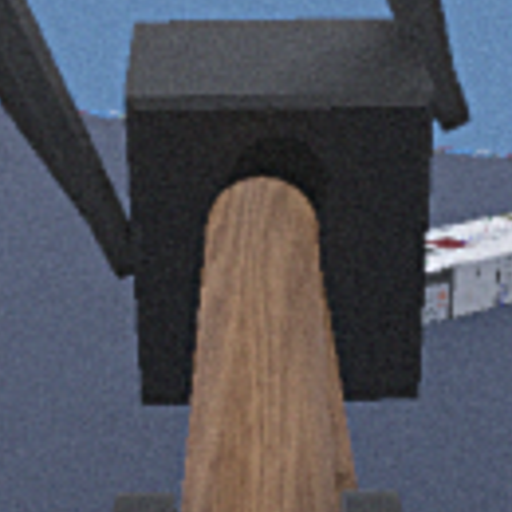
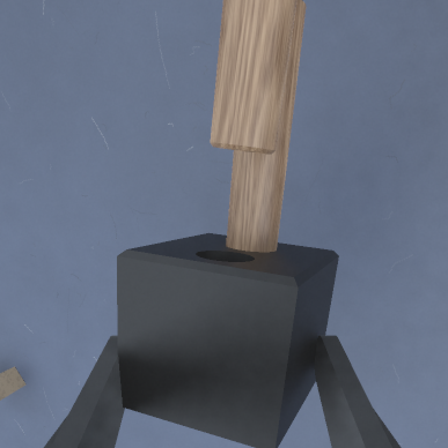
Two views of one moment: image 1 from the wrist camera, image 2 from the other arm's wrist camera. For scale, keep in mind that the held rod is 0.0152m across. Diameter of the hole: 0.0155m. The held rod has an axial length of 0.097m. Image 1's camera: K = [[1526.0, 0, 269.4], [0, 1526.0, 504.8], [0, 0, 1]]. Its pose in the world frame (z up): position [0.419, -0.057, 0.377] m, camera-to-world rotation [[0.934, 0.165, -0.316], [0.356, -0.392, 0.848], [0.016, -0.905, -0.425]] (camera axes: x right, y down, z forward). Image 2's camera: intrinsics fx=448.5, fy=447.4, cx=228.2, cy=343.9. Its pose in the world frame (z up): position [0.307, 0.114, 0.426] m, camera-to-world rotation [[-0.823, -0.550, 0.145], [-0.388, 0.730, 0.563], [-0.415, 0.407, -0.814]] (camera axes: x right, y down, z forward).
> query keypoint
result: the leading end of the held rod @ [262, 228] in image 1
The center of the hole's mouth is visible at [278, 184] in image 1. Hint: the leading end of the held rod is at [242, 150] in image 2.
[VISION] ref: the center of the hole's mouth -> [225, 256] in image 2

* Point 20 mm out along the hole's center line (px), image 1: [284, 233]
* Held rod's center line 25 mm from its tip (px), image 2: [257, 22]
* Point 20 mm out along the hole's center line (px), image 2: [231, 174]
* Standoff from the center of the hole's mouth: 25 mm
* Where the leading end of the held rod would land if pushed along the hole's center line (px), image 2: [232, 259]
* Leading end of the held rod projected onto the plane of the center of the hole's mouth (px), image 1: [256, 166]

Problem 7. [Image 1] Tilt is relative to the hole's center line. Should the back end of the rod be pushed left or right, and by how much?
Right, 2°

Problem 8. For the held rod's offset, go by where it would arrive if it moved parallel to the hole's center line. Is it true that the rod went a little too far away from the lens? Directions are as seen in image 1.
No

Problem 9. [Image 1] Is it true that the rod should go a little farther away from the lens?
Yes

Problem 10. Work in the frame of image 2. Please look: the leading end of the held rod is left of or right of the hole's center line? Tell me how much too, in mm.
Right, 2 mm

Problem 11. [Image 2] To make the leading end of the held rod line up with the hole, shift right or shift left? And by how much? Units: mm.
Left, 2 mm

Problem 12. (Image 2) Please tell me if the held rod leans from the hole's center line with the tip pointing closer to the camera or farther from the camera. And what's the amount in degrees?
Farther, 1°
